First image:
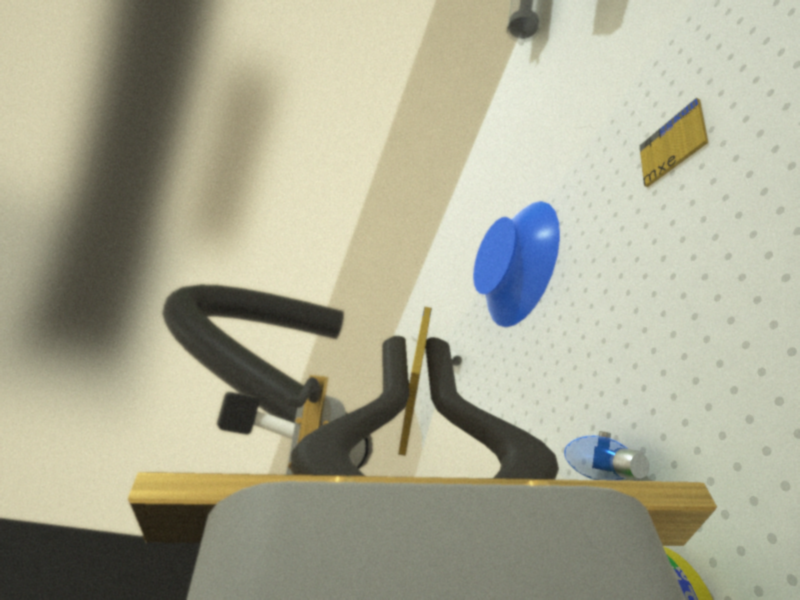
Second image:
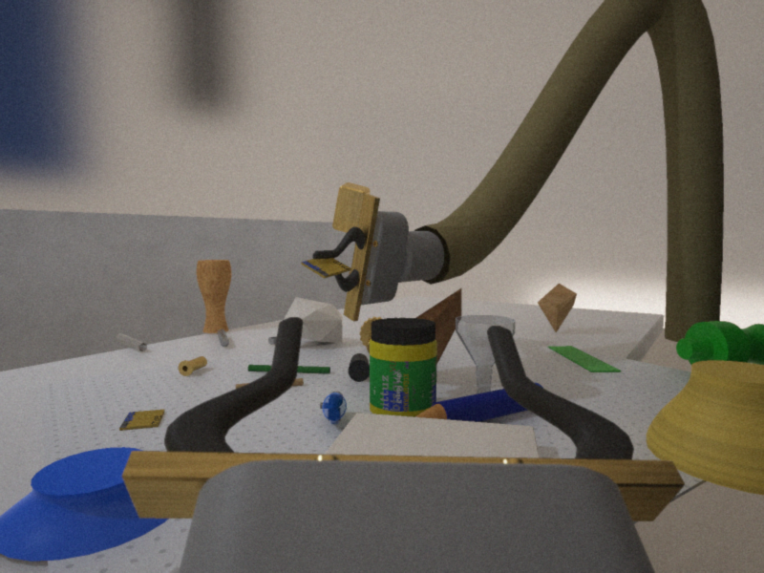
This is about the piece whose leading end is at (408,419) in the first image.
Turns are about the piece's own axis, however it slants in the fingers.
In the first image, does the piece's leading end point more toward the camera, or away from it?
Away

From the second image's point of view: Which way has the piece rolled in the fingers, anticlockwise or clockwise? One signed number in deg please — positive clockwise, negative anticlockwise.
-12

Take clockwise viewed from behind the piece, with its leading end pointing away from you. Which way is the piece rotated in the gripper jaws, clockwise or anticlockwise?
Clockwise

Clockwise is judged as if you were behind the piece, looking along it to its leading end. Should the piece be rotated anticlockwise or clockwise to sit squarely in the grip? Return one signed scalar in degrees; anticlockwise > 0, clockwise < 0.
+12
